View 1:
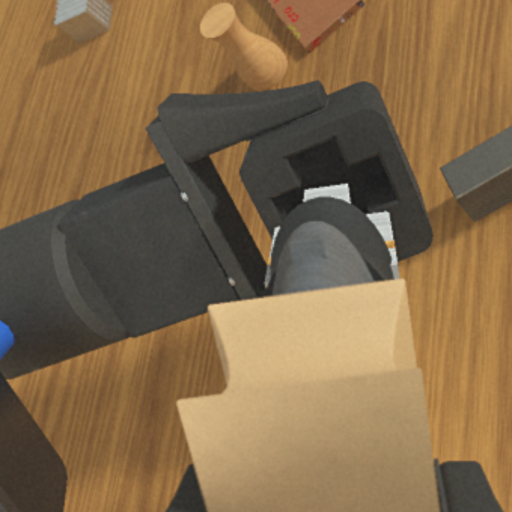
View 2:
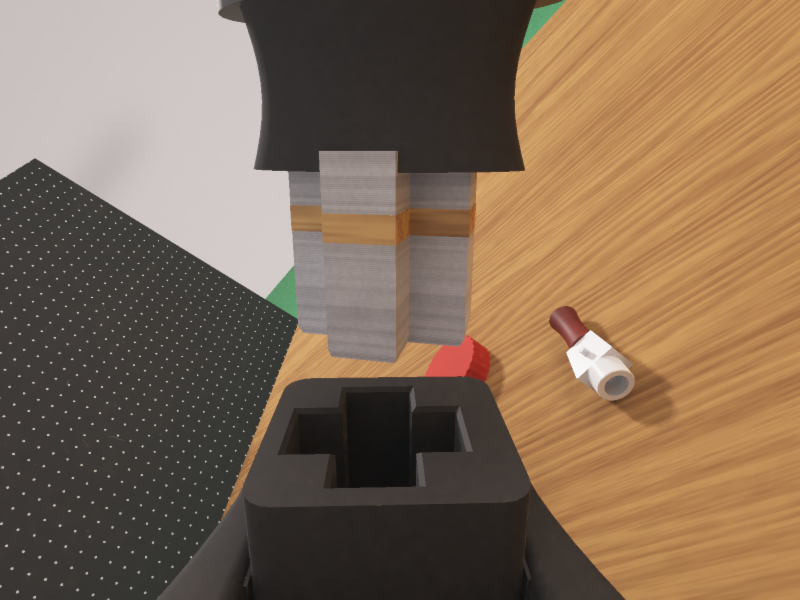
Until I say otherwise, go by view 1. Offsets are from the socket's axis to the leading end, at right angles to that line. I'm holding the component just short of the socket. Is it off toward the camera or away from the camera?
It's off away from the camera.
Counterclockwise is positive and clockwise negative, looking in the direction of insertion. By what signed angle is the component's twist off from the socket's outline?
-14.9°
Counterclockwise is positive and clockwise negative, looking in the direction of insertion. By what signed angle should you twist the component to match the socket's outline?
+14.9°
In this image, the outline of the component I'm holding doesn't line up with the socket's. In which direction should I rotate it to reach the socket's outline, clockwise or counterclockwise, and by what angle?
Counterclockwise, 14.9°.
